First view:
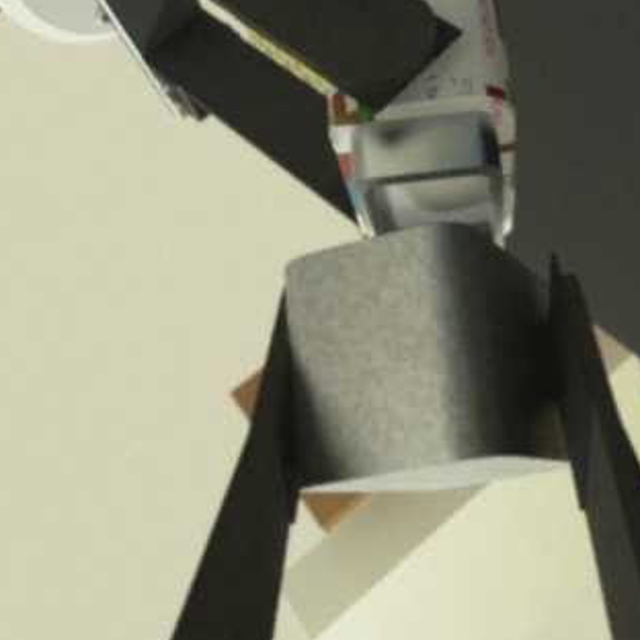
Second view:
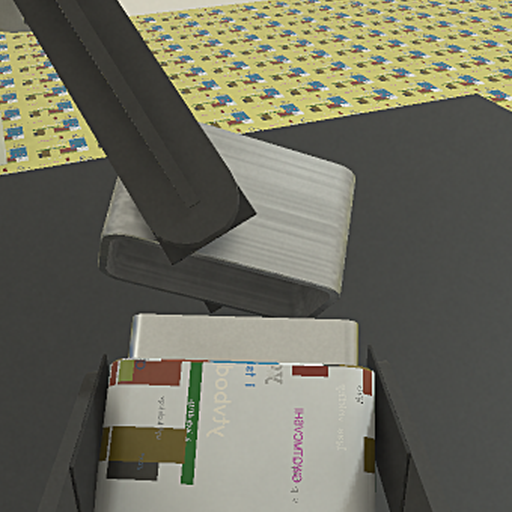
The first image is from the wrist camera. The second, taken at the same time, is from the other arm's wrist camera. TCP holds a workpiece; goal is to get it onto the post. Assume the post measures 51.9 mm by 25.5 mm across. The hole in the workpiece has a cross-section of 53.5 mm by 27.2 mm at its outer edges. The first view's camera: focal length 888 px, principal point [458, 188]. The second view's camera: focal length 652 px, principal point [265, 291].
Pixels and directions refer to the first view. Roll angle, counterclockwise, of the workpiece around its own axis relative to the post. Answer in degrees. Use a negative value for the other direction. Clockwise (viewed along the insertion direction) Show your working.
Across its leading end, its midline runs from [353, 299] to [519, 259]
Matched to the post, that would run from [344, 292] to [523, 267]
So it's rolled about 19° counterclockwise
Answer: 19

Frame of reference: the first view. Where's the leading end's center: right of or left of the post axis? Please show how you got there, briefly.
Leading end at [434, 280], post at [436, 237]
Gap along the axis ≈ 12.0 mm
Pushed straight on, it lands at [428, 218]
Its miss has a component of 6.6 px left
Scale that way ≈ 5.38 px/mm
Offset = 6.6 / 5.38 = 1.2 mm
Answer: left

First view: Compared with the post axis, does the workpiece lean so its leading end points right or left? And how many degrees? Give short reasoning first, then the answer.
Leading end at [434, 280]
30 mm back along its center line: [457, 457]
If it were straight, that would be at [450, 454]
The difference has a component of 6.6 px right
At about 6.19 px/mm, that's 6.6 / 6.19 = 1.1 mm
Its rear end leans asin(1.1 / 30) = 2° that way, so its leading end points left
Answer: left, 2°

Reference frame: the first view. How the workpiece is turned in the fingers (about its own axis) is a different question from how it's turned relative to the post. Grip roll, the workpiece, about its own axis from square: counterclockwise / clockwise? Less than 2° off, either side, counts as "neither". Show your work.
Across its leading end, its midline runs from [353, 299] to [519, 259]
Square in the fingers, that would run from [344, 291] to [523, 268]
So it's rolled about 22° counterclockwise
Answer: counterclockwise

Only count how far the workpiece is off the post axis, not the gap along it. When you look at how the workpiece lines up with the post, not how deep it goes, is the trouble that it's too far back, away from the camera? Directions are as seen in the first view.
No

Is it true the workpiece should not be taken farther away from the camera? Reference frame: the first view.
No

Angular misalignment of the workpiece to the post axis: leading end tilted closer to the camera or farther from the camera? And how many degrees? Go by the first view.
closer, 7°

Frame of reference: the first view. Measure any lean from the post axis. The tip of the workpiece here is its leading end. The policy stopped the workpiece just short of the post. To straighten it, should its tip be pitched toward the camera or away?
Its tip should be pitched away from the camera.
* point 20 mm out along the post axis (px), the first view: [446, 338]
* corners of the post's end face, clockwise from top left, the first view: [348, 180], [502, 163], [503, 281], [386, 294]
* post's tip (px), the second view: [247, 332]
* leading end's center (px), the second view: [215, 283]
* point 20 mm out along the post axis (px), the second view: [251, 256]
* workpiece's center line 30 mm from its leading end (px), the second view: [237, 179]
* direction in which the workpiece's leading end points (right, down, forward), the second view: [-0.16, 0.92, -0.35]
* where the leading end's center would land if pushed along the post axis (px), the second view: [212, 330]
